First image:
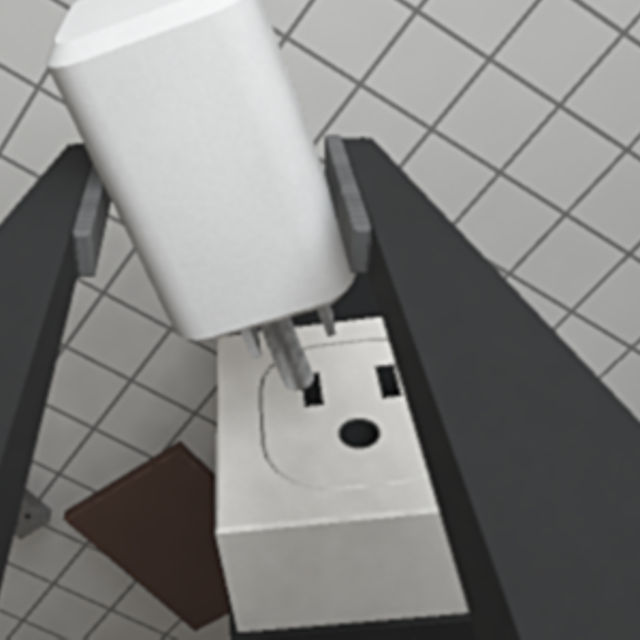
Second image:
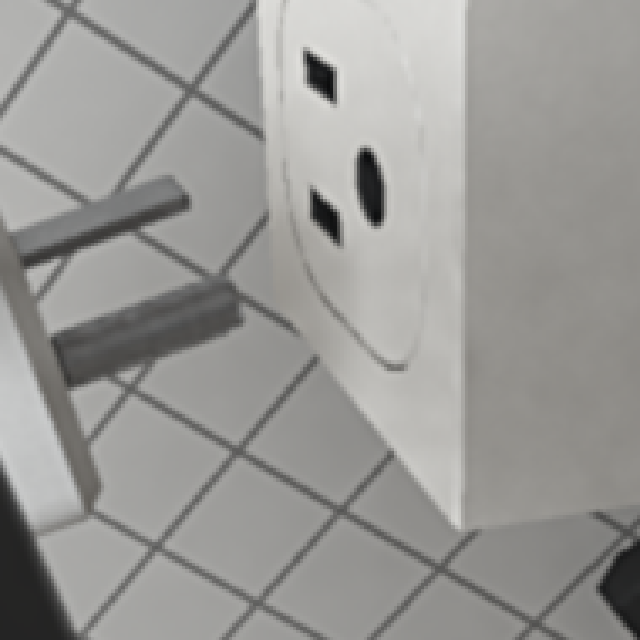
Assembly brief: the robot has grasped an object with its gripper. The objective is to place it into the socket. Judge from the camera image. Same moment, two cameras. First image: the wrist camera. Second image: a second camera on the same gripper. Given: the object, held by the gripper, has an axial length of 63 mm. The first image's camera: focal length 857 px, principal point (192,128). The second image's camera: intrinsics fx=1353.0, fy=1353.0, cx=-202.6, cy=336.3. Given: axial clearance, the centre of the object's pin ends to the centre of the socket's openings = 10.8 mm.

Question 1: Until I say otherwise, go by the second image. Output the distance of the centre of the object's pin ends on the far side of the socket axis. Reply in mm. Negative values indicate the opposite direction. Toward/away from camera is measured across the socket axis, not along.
4
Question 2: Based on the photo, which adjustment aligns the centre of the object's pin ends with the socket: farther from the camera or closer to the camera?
closer
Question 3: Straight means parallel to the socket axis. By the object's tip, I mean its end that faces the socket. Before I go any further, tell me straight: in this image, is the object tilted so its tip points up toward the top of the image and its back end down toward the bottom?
Yes
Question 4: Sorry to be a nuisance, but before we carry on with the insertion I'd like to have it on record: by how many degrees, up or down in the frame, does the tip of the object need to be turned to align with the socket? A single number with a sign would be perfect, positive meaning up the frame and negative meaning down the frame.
-10°
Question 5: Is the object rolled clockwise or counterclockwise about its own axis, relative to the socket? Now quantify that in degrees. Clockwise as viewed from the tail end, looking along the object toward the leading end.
1 deg counterclockwise
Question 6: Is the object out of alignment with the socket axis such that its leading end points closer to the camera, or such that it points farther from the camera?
closer
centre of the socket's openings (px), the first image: (354,406)
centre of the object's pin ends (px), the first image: (296,356)
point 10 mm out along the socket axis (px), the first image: (347,357)
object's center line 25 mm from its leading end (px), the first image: (243,229)
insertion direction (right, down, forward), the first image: [0.17, 0.90, 0.40]
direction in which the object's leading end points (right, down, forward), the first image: [0.36, 0.85, 0.38]
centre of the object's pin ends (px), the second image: (217,272)
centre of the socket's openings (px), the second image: (343,165)
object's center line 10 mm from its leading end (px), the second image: (106,312)
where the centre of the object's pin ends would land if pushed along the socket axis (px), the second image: (343,250)
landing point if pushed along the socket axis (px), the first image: (304,409)
